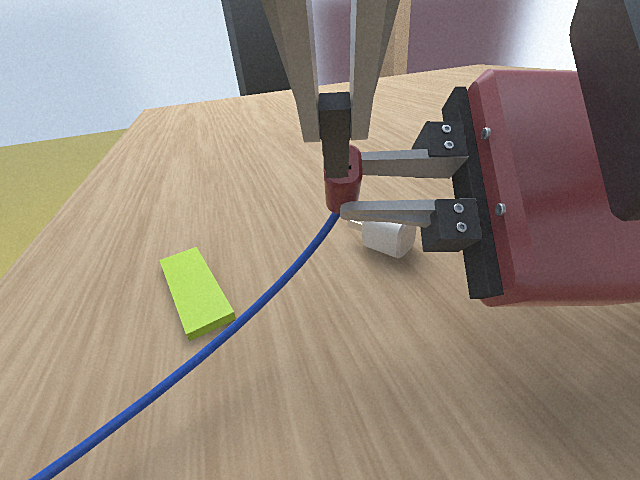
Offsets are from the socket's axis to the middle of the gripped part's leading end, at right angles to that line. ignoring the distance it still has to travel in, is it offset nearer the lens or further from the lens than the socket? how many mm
nearer the lens, 10 mm

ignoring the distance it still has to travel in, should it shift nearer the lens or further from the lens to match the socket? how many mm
further from the lens, 10 mm

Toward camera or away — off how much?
10 mm toward the camera.

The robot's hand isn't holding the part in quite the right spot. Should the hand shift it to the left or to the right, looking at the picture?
It should shift it to the right.

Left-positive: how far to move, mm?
-3 mm
